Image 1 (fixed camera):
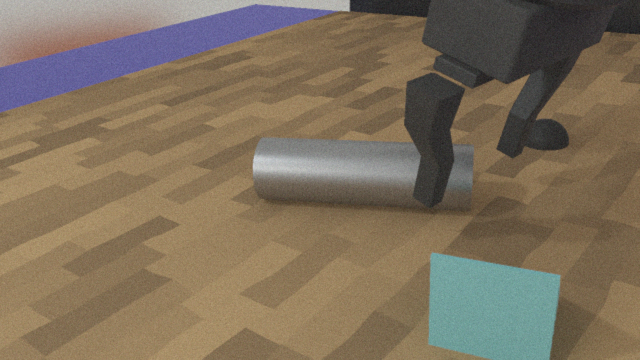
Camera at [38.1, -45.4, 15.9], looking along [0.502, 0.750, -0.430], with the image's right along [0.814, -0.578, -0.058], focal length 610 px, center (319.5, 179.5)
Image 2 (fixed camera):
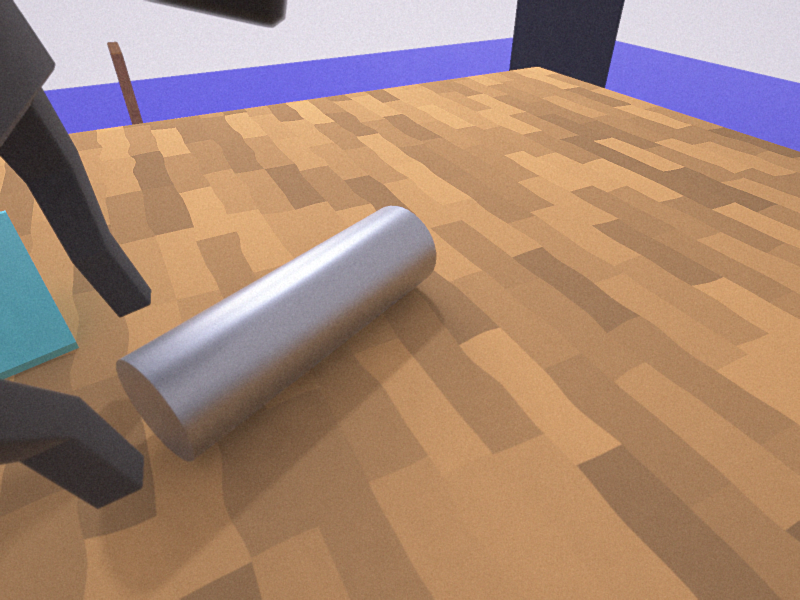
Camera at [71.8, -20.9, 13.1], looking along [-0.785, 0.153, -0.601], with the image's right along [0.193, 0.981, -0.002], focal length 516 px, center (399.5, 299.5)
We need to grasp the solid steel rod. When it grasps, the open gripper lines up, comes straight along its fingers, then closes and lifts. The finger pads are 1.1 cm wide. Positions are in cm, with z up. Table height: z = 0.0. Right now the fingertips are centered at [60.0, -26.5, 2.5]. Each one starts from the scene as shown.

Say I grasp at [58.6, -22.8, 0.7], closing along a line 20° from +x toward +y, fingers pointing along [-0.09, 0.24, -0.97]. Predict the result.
It swings in the fingers, since they grip too far from its center of mass.

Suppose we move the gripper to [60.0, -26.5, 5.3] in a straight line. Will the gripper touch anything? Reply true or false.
false

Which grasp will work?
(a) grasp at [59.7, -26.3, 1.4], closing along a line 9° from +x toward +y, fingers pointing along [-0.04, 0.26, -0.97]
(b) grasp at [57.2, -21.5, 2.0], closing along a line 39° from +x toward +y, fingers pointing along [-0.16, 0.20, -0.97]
(b)
